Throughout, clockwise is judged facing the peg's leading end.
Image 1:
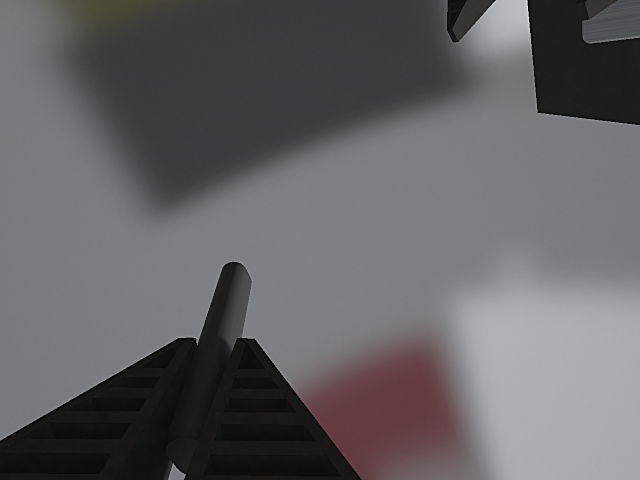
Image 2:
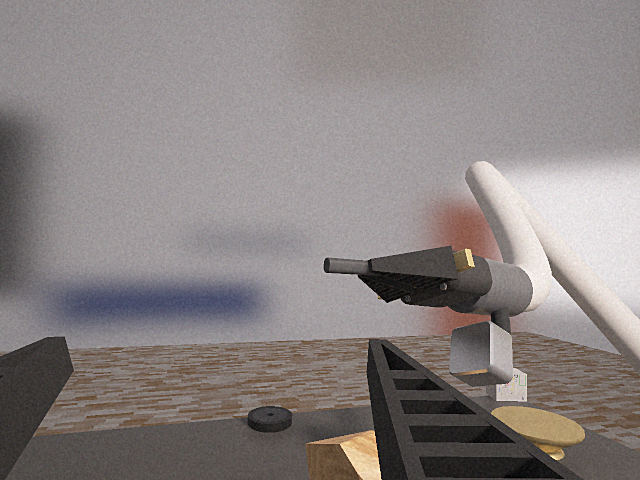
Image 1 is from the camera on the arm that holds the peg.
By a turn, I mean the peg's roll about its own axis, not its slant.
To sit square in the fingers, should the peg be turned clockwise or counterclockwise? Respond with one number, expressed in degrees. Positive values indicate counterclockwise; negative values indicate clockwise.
+21
